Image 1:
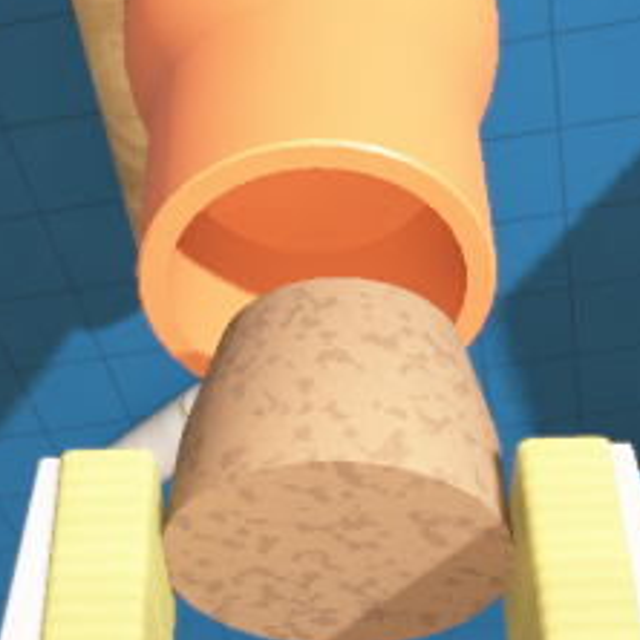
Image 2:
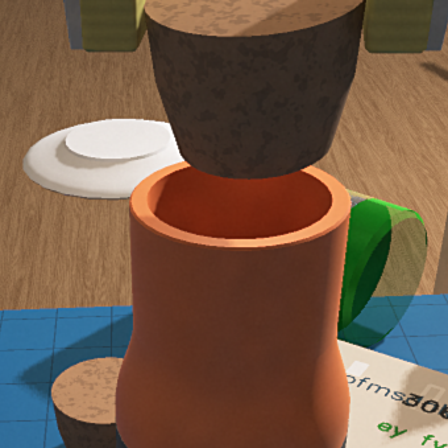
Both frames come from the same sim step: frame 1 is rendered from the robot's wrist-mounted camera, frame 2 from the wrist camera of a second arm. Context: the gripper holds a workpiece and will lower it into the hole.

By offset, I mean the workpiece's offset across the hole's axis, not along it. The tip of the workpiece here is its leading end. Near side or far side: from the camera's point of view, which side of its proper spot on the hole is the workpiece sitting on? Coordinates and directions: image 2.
Near side
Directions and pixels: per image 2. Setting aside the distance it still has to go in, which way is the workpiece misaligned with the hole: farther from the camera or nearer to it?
Nearer
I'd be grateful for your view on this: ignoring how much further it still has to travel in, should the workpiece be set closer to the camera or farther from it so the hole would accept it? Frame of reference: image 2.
farther
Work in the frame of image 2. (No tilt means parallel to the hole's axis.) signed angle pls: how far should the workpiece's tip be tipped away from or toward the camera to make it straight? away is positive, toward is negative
-5°
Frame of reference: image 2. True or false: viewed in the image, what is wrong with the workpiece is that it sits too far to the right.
True
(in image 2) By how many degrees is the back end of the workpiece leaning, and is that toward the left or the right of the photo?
3°, toward the left.
